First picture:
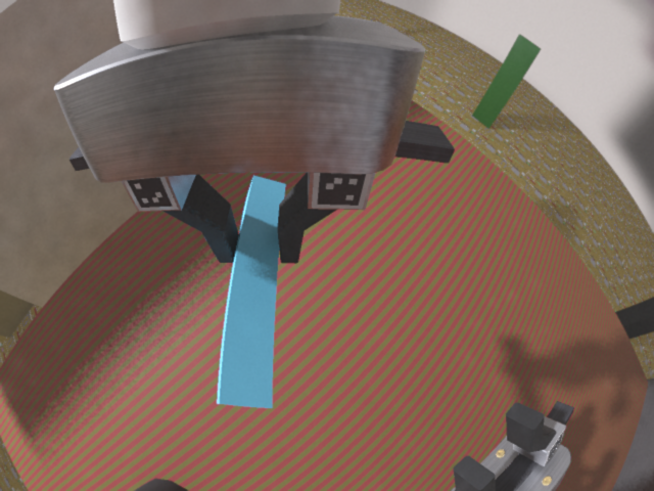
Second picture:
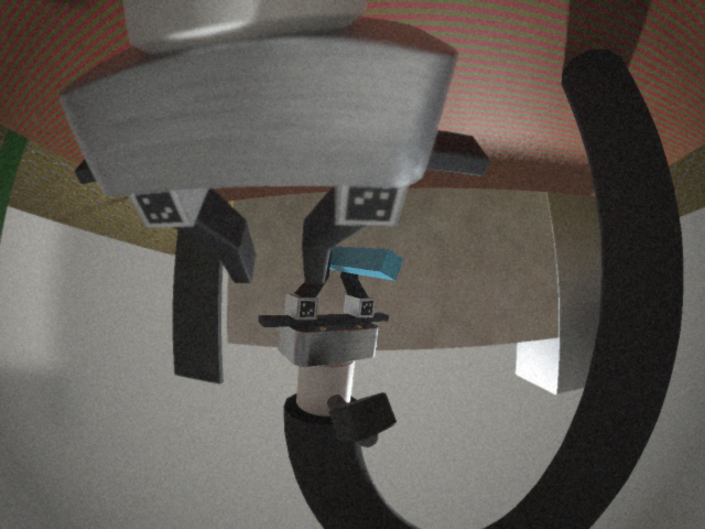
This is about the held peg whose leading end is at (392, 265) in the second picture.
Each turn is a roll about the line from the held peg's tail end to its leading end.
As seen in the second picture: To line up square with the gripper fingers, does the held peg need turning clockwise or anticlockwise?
anticlockwise
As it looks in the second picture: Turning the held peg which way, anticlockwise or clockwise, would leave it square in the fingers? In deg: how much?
anticlockwise, 19 degrees
